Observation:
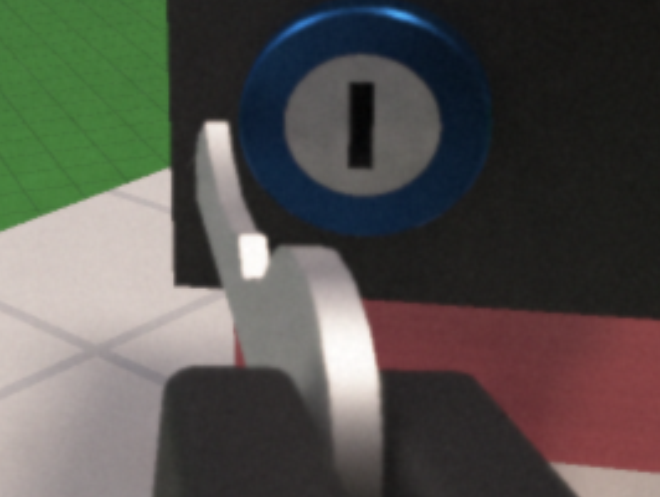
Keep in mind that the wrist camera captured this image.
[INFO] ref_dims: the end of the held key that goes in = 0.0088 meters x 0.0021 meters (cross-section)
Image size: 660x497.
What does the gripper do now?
Swing the held key's back end 18° to the left and 2° nearer to the camera, pivoting on its tip. Roll it 6° anticlockwise, as seen from its back end. Shift the held key 13.5 mm to the right and 5.5 mm nearer to the camera. Then guide it straight in.
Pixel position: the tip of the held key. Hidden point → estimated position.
(207,147)
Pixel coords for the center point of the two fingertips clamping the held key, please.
(310,480)
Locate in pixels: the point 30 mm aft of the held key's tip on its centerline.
(260,309)
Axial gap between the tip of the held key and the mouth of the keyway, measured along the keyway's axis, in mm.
4.3 mm
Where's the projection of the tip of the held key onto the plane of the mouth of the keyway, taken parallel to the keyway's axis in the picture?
(214,133)
